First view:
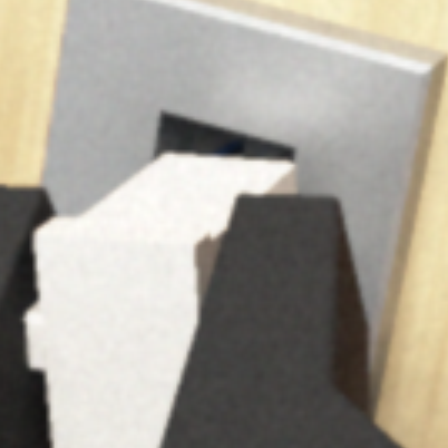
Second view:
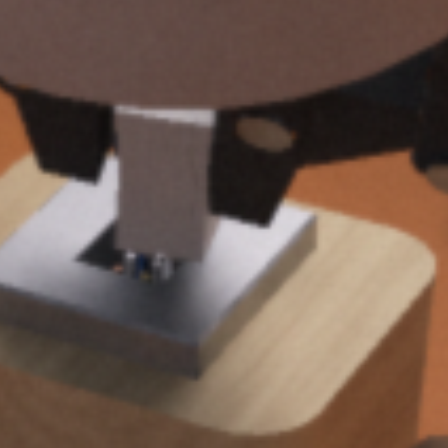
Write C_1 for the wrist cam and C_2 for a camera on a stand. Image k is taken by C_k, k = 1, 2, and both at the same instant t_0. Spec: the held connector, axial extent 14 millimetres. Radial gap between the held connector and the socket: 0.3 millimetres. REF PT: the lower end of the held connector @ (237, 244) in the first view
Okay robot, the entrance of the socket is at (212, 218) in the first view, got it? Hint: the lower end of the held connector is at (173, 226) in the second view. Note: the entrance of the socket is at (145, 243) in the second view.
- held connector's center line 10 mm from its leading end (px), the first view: (159, 318)
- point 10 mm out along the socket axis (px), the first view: (133, 278)
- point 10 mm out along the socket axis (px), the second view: (150, 140)
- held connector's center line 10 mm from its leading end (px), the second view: (178, 124)
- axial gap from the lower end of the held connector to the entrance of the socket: 2.5 mm
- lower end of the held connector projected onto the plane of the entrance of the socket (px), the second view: (172, 251)
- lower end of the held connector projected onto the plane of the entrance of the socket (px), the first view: (254, 231)

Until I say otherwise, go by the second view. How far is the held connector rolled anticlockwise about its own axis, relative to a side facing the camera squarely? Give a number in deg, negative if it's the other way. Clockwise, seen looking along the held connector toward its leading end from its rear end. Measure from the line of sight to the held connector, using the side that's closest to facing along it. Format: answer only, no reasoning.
-12.2

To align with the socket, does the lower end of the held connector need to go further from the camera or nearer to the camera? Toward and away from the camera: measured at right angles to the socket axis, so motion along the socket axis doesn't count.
further

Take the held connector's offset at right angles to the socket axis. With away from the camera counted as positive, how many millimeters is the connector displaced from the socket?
-1.0 mm

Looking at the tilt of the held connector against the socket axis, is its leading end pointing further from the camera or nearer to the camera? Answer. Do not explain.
further

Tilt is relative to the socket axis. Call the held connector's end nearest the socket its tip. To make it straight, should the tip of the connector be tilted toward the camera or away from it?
The tip should be tilted 3.1° toward the camera.

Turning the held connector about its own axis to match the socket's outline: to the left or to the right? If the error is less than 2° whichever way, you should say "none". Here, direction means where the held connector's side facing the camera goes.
left

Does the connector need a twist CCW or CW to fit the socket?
It needs an 11.6° twist CW.
